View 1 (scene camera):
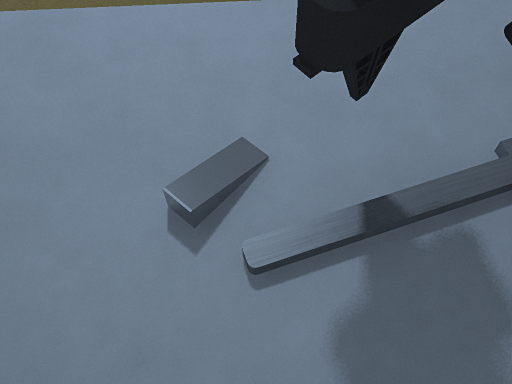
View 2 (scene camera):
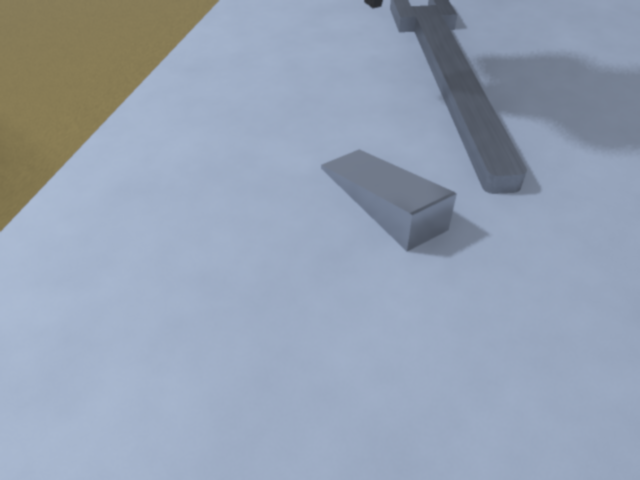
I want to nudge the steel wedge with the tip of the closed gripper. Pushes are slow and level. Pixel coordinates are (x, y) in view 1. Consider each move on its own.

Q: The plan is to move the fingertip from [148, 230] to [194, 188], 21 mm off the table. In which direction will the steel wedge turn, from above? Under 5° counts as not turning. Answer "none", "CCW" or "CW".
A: none

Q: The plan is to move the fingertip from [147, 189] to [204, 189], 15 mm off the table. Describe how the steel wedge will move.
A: It slides, and turns counterclockwise by about 20° (seen from above).

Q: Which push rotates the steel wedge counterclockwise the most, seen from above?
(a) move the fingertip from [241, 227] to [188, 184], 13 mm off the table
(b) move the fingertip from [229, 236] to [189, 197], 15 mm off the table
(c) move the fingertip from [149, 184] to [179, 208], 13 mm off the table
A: (c)

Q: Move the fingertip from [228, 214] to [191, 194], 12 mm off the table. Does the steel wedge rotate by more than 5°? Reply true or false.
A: true

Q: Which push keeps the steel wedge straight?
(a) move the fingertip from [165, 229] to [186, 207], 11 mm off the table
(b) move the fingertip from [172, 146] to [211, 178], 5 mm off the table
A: (a)

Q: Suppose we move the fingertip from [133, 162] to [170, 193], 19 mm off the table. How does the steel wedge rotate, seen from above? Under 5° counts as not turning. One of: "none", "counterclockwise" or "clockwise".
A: counterclockwise

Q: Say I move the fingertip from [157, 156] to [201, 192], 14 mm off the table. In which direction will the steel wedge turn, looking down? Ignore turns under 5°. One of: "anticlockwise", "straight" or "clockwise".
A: anticlockwise
